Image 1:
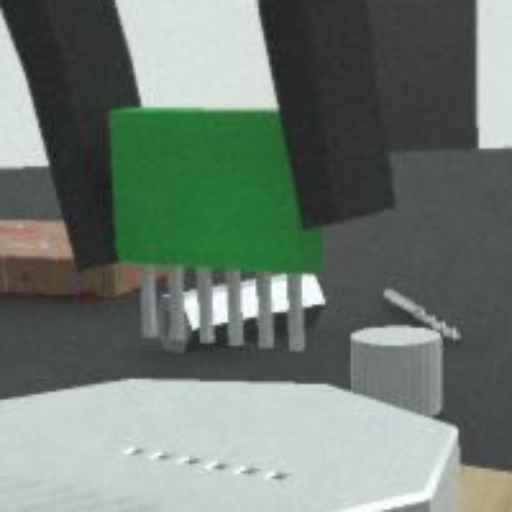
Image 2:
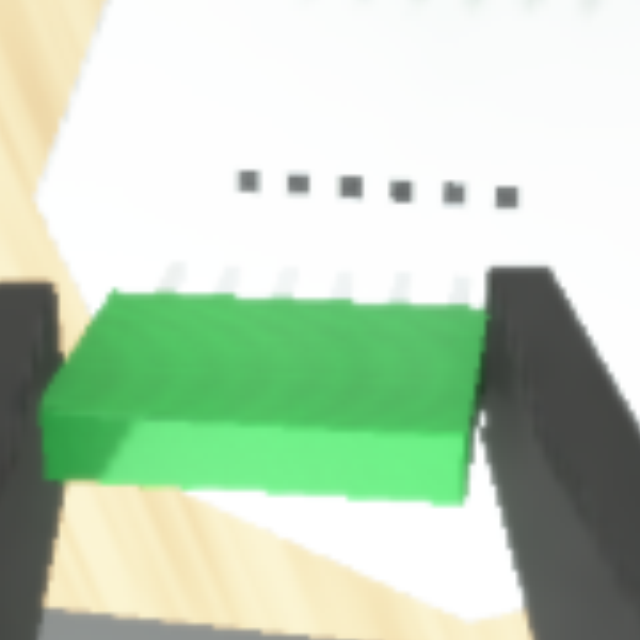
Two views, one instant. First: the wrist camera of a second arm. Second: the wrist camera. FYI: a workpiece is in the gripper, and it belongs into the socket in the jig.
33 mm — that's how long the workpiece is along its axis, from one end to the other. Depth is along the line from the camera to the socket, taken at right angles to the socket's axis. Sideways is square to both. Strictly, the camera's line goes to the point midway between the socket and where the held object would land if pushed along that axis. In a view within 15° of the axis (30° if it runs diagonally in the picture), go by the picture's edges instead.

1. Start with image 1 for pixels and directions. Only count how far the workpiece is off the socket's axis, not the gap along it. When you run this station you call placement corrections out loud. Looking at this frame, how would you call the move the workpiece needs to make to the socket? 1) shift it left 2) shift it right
1

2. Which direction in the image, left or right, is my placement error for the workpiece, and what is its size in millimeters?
Right, 3 mm

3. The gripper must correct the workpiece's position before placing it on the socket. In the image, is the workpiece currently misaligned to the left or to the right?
To the right
